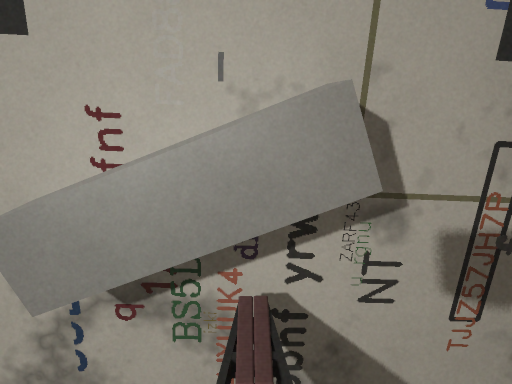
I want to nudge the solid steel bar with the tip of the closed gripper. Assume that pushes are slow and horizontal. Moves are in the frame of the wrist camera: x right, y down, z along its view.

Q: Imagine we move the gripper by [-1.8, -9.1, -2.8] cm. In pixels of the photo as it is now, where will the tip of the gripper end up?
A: [196, 61]

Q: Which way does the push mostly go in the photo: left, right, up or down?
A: up

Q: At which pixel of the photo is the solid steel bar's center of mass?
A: [185, 196]

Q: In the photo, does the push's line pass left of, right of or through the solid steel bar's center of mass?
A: Right of it

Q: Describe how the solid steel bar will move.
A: It slides, and turns counterclockwise by about 50° (seen from above).

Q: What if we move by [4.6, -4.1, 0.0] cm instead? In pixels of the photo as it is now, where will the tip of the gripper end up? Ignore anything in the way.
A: [362, 207]

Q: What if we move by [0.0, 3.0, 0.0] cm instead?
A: [253, 378]
